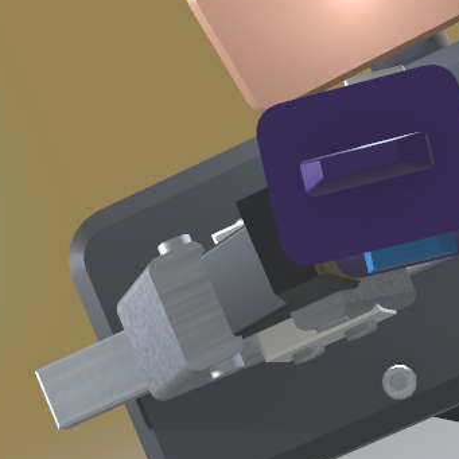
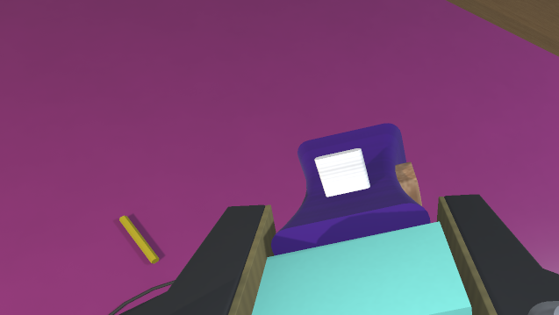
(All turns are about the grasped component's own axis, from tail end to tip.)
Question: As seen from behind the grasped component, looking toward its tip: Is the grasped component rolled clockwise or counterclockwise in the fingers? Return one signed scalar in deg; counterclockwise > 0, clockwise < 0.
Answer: 11
